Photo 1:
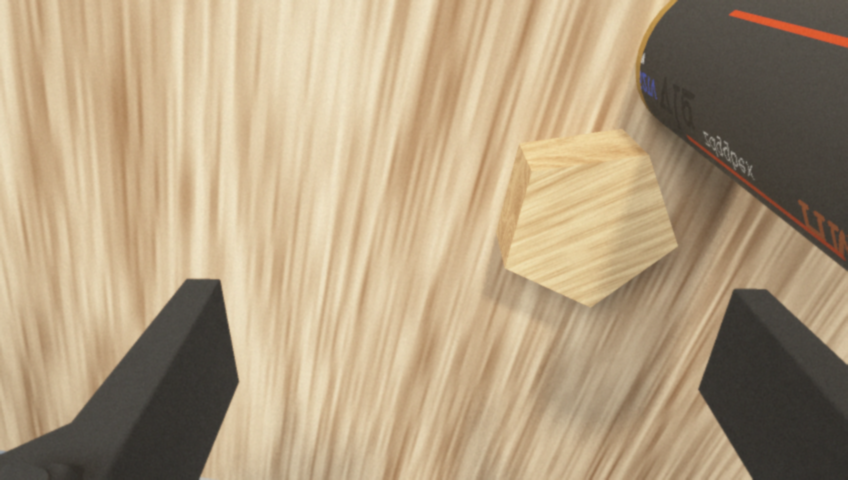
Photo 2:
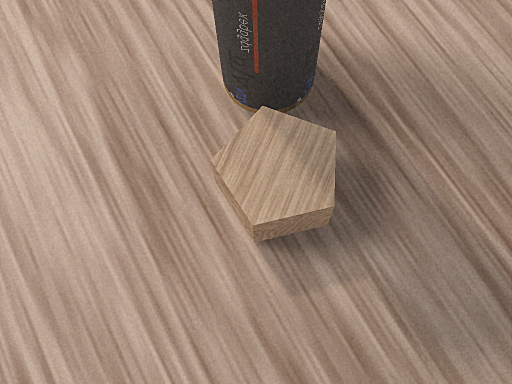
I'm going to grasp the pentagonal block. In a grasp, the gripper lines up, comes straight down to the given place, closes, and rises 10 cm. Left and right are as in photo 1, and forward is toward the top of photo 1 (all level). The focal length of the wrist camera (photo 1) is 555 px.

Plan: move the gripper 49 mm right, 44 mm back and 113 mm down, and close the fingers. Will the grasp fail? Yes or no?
No

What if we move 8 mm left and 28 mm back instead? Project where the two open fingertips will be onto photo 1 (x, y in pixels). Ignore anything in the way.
[212, 448] and [635, 454]
